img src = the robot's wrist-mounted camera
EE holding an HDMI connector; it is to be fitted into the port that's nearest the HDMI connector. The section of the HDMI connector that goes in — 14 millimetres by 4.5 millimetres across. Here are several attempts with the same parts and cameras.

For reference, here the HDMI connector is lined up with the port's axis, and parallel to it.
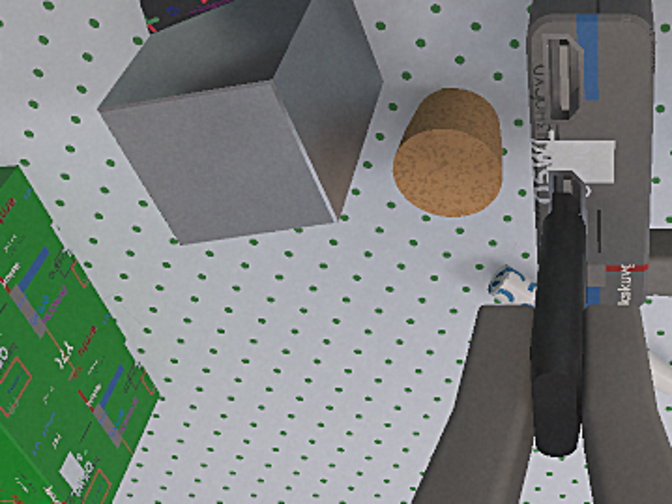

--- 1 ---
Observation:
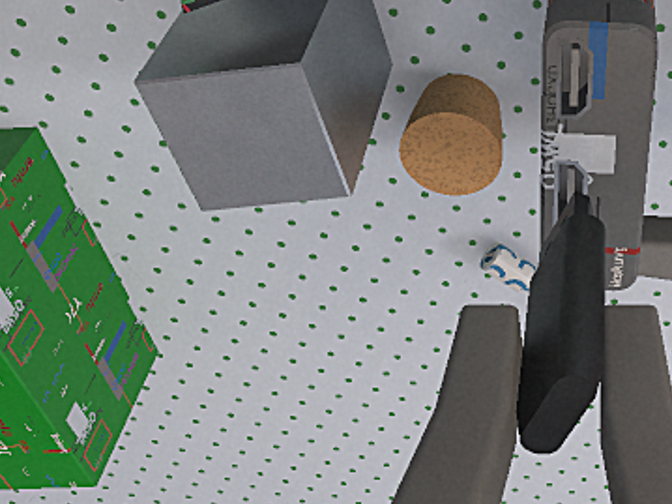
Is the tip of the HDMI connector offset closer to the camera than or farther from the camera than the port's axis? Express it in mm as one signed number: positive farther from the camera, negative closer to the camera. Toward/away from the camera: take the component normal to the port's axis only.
-8

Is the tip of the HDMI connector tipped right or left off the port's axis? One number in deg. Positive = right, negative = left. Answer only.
0

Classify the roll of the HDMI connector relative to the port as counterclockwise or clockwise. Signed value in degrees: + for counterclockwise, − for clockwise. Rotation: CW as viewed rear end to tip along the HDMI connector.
-24

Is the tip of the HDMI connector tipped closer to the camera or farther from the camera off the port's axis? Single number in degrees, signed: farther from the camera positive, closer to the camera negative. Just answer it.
1

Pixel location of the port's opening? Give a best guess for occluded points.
(570, 195)

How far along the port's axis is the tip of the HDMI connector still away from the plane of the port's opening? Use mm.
21 mm

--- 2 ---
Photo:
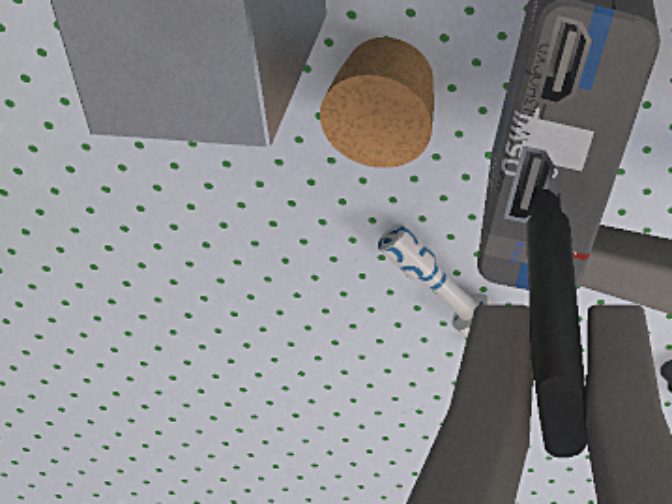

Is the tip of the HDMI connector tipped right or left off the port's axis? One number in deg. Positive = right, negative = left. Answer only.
-3

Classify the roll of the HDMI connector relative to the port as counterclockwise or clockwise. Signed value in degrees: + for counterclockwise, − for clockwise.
19

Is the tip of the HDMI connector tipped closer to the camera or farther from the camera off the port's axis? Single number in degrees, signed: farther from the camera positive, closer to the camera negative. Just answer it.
-1

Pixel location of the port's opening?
(530, 186)

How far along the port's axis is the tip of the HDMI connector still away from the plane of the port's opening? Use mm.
11 mm

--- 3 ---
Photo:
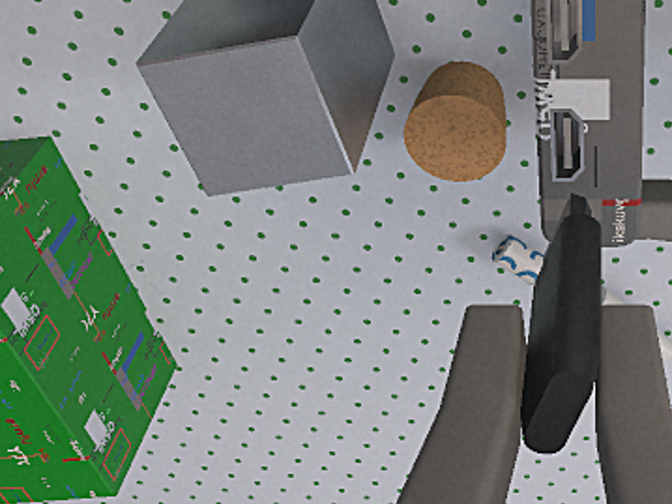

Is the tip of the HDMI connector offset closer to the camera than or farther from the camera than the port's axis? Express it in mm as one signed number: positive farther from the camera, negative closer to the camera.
2

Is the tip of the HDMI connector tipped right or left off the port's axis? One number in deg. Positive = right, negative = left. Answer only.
0

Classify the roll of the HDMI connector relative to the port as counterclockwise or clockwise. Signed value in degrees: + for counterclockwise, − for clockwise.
-22

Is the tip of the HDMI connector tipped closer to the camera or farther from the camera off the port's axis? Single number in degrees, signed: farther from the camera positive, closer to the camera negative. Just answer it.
0

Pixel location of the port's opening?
(567, 145)

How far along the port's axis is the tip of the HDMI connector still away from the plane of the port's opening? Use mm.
26 mm
